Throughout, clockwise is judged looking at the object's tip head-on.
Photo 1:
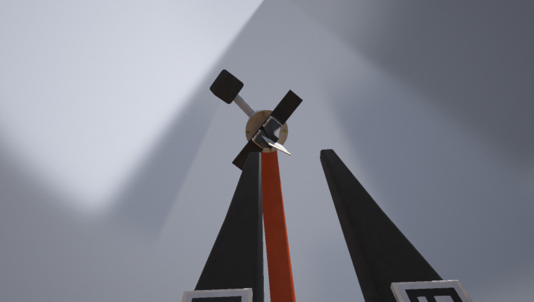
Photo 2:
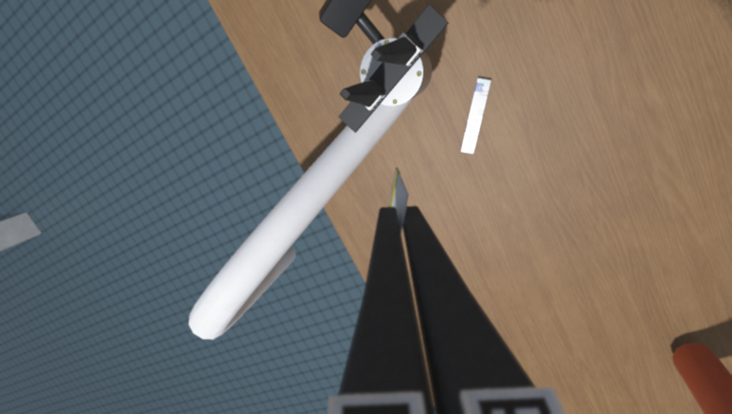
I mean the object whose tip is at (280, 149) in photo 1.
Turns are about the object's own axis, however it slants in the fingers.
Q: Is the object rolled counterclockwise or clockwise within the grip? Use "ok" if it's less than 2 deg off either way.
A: Counterclockwise
